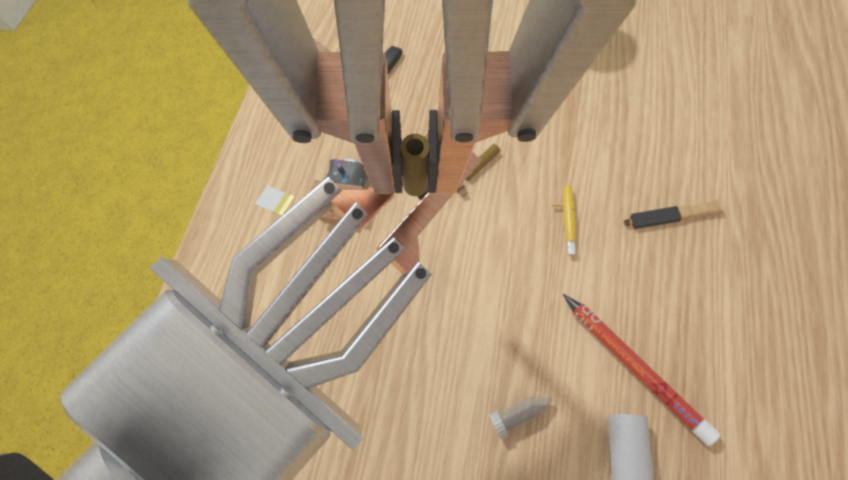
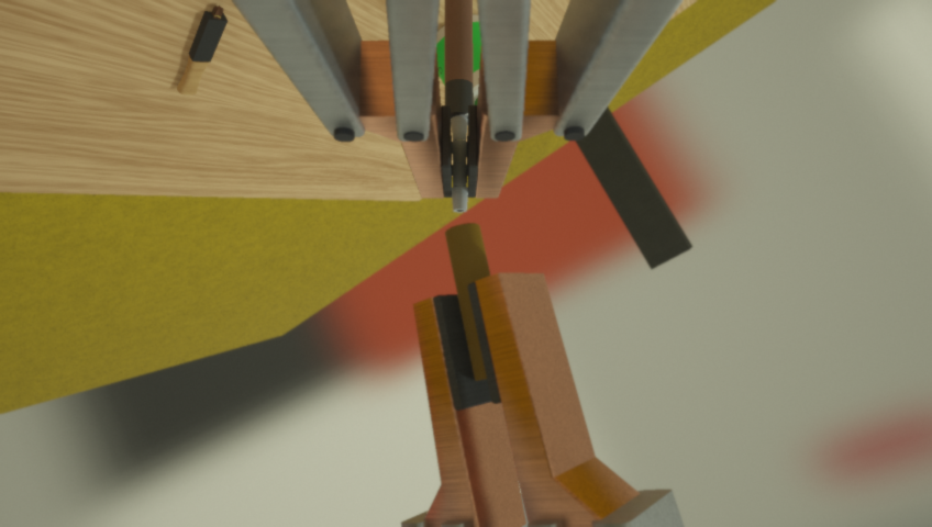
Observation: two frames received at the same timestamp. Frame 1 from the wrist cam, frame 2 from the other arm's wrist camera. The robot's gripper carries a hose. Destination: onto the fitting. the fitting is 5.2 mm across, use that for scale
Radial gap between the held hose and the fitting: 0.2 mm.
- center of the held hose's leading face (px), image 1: (415, 185)
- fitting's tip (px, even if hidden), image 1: (457, 143)
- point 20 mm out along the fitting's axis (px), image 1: (472, 127)
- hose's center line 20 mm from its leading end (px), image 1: (415, 166)
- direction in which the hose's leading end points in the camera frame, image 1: [-0.01, 0.22, 0.98]
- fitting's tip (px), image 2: (459, 210)
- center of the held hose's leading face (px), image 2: (462, 228)
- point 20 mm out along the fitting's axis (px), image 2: (460, 276)
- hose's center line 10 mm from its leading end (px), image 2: (470, 267)
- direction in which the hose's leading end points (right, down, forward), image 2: [-0.20, -0.96, 0.21]
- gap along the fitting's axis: 12.0 mm
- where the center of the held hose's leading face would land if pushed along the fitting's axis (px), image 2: (461, 181)
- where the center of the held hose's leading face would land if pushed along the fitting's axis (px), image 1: (409, 192)
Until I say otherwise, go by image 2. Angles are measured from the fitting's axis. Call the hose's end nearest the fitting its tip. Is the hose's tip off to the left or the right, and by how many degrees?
The left, 11°
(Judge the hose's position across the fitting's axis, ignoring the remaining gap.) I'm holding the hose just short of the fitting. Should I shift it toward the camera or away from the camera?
I should shift it away from the camera.
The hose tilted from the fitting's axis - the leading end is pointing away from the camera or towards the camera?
away
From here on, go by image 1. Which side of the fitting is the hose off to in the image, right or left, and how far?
Left, 20.1 mm
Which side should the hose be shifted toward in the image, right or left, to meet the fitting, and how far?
Right, 20.1 mm
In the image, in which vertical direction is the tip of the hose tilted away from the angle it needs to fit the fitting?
Down
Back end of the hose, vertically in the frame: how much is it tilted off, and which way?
5°, up
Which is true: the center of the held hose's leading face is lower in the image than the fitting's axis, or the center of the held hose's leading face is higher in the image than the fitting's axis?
lower
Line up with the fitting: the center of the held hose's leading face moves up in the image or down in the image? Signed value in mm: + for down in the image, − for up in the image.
-21.5
